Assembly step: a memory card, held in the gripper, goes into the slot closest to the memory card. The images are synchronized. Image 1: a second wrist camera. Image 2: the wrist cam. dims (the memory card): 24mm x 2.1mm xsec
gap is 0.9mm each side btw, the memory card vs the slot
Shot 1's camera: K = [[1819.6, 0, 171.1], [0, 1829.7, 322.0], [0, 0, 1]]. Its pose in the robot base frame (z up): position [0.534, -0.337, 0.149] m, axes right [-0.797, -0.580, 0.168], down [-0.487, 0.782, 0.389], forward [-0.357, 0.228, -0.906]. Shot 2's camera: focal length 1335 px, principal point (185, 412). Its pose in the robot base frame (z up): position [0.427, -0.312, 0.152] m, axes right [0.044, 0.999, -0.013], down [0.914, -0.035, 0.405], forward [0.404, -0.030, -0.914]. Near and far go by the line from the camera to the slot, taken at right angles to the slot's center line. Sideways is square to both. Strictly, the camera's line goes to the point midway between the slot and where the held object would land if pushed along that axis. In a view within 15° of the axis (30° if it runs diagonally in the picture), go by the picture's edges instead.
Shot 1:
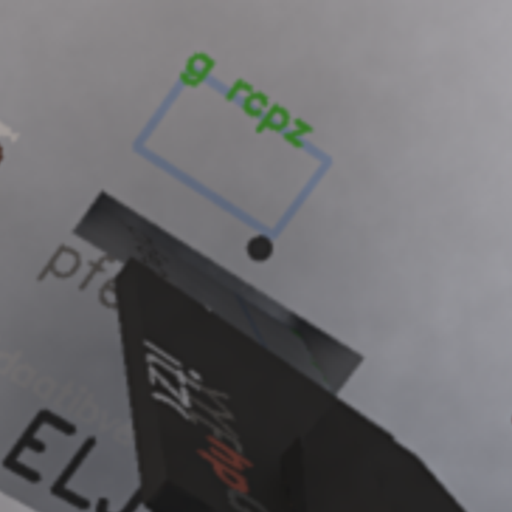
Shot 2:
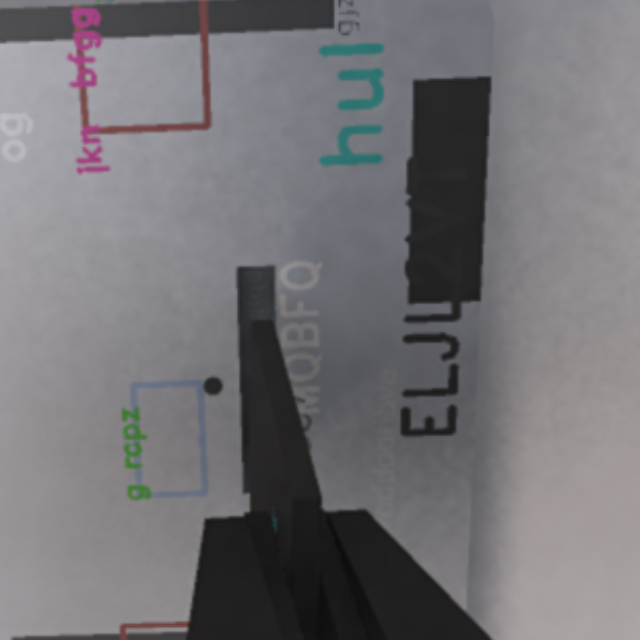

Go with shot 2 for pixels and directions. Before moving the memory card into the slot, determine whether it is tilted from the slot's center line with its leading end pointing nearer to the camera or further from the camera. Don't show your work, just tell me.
nearer
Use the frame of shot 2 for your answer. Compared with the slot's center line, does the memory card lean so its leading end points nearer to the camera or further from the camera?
nearer
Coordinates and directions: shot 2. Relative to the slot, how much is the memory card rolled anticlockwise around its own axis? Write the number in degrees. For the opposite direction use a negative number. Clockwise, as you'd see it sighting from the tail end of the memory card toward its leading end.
-1
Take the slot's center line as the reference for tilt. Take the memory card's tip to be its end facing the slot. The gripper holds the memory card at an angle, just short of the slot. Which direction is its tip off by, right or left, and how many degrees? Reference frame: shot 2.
Left, 3 degrees
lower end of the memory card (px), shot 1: (256, 357)
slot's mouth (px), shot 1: (222, 296)
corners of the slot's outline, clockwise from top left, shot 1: (101, 189), (365, 357), (335, 396), (71, 232)
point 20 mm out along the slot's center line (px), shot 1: (280, 409)
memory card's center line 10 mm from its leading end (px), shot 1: (275, 422)
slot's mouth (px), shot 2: (258, 384)
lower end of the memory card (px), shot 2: (260, 433)
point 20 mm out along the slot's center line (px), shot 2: (266, 468)
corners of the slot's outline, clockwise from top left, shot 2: (236, 266), (275, 265), (279, 492), (242, 494)
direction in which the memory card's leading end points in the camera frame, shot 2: [-0.05, -0.46, 0.89]
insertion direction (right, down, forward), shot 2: [0.01, -0.40, 0.91]
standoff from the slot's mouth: 12.1 mm
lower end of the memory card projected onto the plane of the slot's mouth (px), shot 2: (256, 385)
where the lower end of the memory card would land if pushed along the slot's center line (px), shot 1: (223, 293)
